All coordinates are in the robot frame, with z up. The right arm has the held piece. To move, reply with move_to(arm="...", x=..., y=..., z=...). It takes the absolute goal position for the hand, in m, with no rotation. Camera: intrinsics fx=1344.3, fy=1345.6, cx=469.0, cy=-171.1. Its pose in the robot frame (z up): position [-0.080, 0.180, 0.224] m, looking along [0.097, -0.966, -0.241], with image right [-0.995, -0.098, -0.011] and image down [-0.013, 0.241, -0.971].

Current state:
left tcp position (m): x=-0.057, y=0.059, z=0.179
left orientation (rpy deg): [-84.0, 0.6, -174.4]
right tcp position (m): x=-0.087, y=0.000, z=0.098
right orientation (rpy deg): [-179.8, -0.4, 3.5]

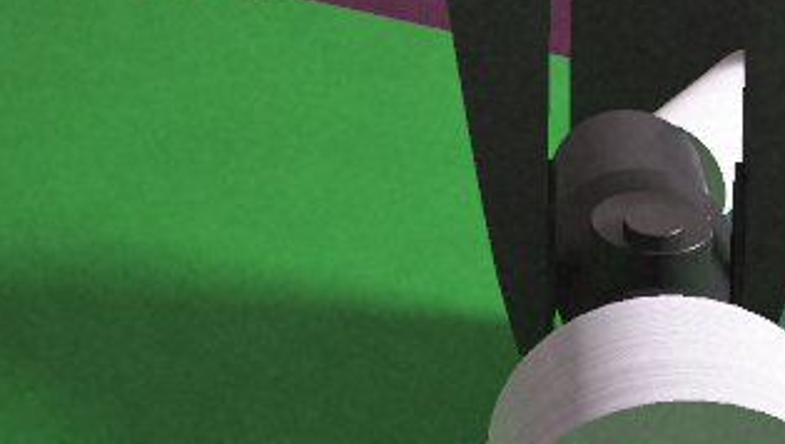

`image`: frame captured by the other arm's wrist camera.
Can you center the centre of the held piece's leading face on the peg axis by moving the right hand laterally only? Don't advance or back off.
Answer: move_to(arm="right", x=-0.087, y=0.000, z=0.090)
